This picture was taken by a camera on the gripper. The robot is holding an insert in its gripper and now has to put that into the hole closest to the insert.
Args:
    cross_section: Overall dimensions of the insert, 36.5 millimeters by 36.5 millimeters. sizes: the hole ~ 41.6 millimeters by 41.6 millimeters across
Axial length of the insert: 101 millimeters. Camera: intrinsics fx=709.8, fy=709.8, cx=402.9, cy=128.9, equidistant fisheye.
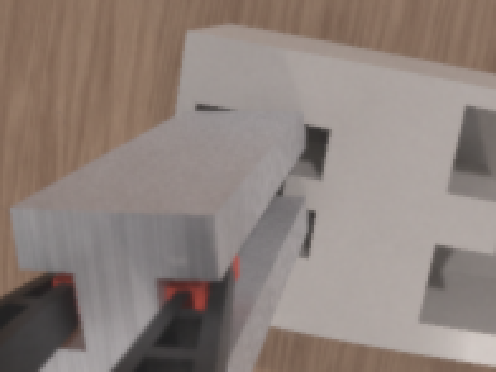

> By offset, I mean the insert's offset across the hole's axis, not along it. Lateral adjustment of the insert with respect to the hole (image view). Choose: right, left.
Right

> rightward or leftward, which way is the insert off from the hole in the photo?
leftward

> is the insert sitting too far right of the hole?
no

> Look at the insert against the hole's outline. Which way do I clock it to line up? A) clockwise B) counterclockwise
A

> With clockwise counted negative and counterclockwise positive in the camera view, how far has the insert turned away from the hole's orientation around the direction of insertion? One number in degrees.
+11°

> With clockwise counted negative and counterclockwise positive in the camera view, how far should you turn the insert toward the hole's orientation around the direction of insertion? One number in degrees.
-11°

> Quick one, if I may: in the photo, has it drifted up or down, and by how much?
Up, 3.8 mm

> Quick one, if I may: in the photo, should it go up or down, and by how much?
Down, 3.8 mm

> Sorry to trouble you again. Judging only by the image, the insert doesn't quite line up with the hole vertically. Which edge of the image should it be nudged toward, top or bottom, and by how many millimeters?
Bottom, 3.8 mm
